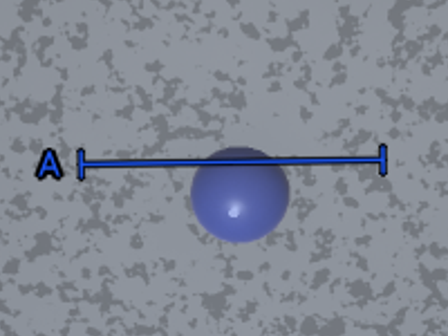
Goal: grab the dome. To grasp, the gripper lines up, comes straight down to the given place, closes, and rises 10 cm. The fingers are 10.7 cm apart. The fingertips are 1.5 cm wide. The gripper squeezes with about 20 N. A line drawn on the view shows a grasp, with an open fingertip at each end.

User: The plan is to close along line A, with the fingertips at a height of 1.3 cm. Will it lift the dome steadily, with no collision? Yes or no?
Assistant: No
